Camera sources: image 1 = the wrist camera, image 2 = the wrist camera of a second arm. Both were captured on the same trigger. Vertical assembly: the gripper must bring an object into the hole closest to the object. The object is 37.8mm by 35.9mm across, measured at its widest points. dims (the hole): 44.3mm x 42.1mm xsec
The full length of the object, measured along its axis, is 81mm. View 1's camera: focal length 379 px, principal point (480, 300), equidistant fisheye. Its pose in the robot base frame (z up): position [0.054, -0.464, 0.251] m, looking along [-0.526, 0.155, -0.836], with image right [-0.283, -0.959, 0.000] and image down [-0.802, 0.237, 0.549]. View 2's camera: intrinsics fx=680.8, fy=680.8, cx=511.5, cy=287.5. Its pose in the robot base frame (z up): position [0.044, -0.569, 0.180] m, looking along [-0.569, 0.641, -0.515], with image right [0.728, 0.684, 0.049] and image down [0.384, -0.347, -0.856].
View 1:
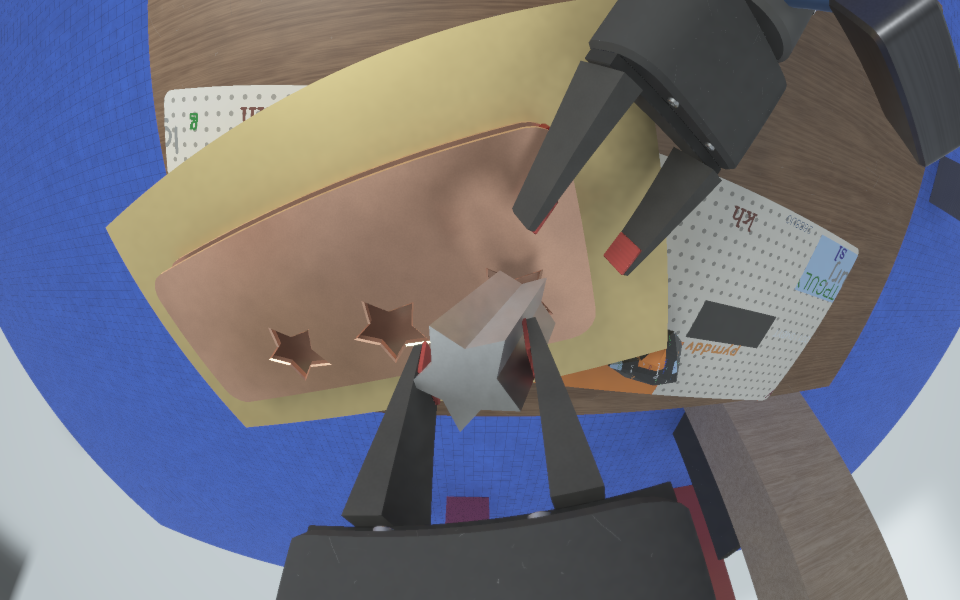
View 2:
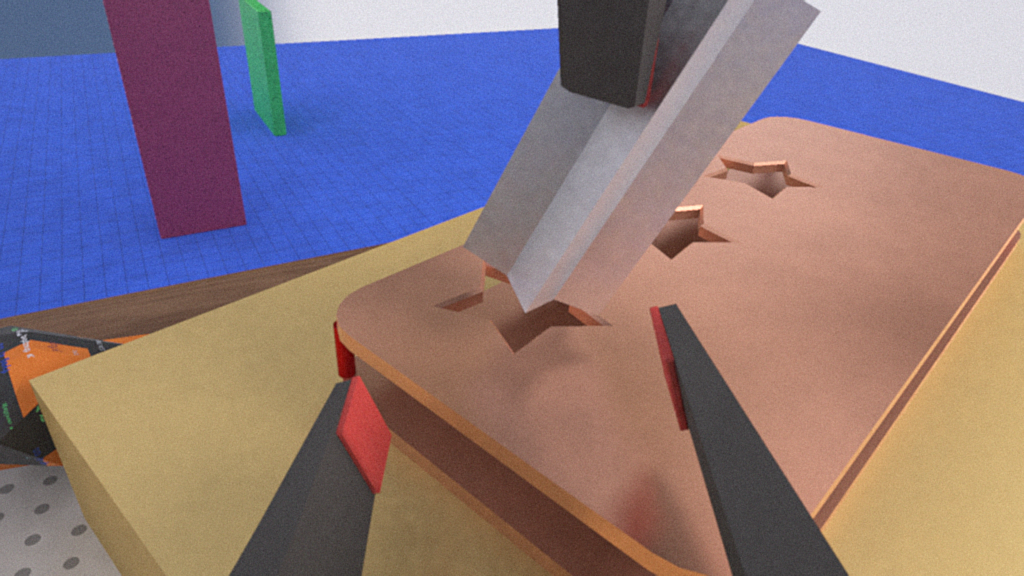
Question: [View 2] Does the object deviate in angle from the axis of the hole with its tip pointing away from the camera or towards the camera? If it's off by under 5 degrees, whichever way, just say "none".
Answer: none

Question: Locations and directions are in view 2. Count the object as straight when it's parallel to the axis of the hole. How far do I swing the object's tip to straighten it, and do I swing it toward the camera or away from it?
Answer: 3.4°, toward the camera

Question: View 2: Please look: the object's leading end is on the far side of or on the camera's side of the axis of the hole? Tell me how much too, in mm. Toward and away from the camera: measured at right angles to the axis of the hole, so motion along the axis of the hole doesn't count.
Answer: camera's side, 7.6 mm

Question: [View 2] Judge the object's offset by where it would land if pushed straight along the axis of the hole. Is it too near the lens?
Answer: Yes

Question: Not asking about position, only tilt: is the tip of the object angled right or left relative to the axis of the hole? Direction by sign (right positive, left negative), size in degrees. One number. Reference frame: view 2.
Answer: -24.0

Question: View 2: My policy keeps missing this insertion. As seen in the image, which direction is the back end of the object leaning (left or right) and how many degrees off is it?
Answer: Right, 24.0 degrees
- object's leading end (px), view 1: (519, 305)
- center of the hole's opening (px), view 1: (511, 301)
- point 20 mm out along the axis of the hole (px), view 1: (514, 324)
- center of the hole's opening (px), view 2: (524, 300)
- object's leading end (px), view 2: (534, 269)
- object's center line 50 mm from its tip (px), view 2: (642, 96)
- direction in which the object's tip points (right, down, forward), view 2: [-0.45, 0.72, 0.53]
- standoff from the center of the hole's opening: 14.3 mm
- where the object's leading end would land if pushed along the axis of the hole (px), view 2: (530, 316)
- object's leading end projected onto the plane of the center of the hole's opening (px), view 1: (517, 290)

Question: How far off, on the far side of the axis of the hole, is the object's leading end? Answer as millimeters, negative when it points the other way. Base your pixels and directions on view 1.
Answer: -6.9

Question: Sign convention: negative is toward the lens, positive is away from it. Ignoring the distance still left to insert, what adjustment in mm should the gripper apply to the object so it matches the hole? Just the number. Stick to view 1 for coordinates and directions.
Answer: 6.9
